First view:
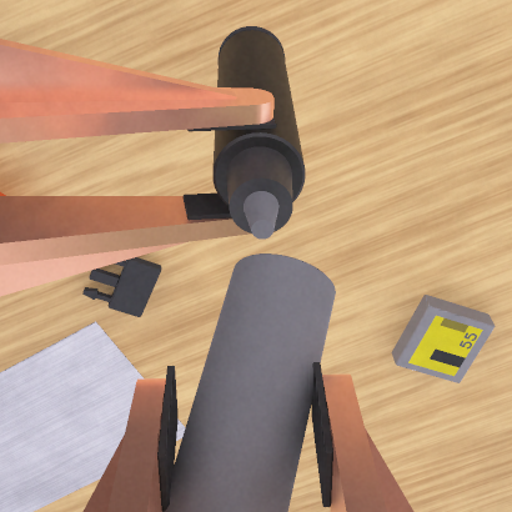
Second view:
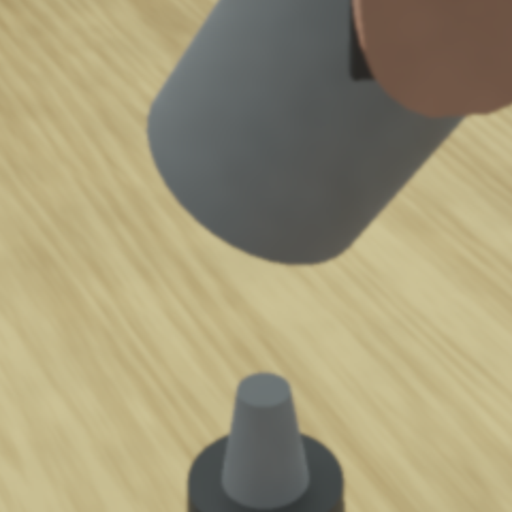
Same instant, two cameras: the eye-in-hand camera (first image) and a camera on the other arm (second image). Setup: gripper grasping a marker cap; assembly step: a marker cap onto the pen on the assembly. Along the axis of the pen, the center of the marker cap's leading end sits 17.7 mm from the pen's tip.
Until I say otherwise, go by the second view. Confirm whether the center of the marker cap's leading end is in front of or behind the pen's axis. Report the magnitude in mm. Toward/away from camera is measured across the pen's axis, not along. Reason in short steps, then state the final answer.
The second view: leading end at (256, 167), pen at (263, 389)
The first view: leading end at (284, 280), pen at (262, 229)
Let g be the gap along the axis, d the offset away from the second view's camera, and s the offset to the right in the second view
s ≈ -0.2 mm
In the second view it looks 15.7 mm out along the axis: 0.78 g + 0.63 d = 15.7
In the first view it looks 3.1 mm across the axis (right is positive): 1.0 d - 0.09 s = 3.1
Solving: g = 17.6 mm, d = 3.1 mm
Final answer: 3.1 mm behind
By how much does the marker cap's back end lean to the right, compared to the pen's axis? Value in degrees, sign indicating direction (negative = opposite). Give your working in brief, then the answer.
Leading end at (256, 167)
10 mm back along its center line: (327, 75)
If it were straight, that would be at (254, 38)
The difference has a component of 72.3 px to the right
At about 14.97 px/mm, that's 72.3 / 14.97 = 4.8 mm
Its back end leans asin(4.8 / 10) = 29° that way, so its leading end points to the left
Final answer: 29
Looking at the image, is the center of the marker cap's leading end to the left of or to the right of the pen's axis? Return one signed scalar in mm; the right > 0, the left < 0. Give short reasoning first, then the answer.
Leading end at (256, 167), pen at (263, 389)
Gap along the axis ≈ 17.7 mm
Pushed straight on, it lands at (260, 364)
Its miss has a component of 2.5 px to the left
Scale that way ≈ 12.93 px/mm
Offset = 2.5 / 12.93 = 0.2 mm
Final answer: -0.2
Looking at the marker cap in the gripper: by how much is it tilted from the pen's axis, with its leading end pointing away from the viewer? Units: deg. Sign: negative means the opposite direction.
17
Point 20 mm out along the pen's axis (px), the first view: (266, 289)
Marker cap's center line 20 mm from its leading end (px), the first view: (255, 393)
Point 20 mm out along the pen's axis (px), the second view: (259, 161)
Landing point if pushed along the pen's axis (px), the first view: (279, 229)
